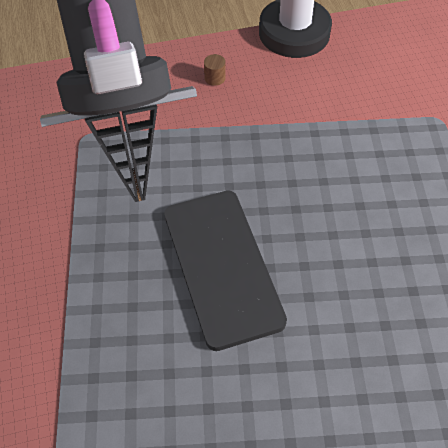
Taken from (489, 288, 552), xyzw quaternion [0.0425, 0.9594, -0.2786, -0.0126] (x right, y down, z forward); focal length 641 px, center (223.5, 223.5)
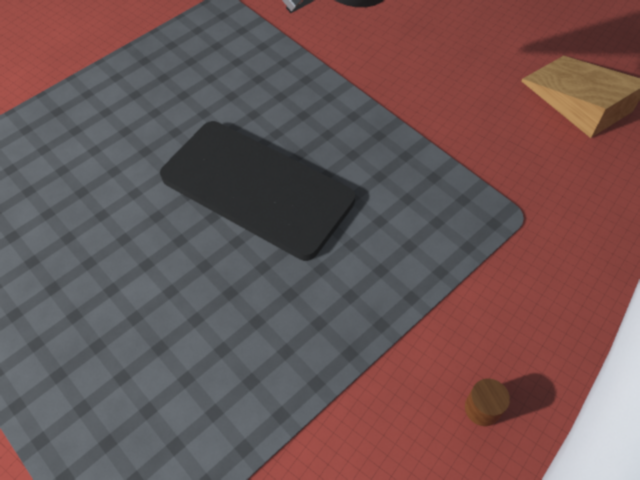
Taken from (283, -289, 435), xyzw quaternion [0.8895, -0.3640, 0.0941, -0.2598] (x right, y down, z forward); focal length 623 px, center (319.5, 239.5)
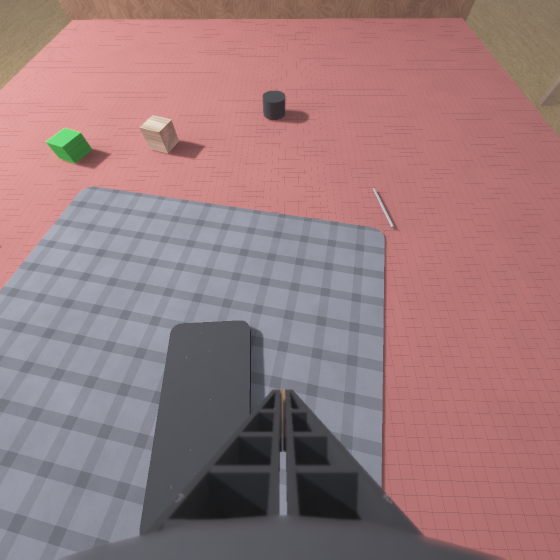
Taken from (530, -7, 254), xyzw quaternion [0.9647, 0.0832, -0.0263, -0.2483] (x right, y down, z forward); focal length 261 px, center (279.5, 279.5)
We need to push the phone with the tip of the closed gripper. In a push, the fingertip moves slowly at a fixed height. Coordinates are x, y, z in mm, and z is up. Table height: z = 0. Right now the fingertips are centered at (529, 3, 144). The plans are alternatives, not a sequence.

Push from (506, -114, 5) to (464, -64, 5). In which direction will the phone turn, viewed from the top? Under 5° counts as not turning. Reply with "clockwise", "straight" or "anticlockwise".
clockwise

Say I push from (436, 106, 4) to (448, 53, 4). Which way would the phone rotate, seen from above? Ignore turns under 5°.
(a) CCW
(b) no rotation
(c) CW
b

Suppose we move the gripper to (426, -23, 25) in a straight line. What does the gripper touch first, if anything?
Nothing

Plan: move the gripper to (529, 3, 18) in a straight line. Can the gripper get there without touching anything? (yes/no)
yes

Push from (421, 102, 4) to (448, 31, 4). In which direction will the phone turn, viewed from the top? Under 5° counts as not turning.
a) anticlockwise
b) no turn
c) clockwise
b

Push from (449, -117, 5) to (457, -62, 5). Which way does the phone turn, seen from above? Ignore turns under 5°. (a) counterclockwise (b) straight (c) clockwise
b

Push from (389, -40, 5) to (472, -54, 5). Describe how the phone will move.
It slides, and turns counterclockwise by about 25° (seen from above).

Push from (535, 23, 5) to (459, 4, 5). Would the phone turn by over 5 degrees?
Yes.

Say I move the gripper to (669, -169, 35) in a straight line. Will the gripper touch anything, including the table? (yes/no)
no
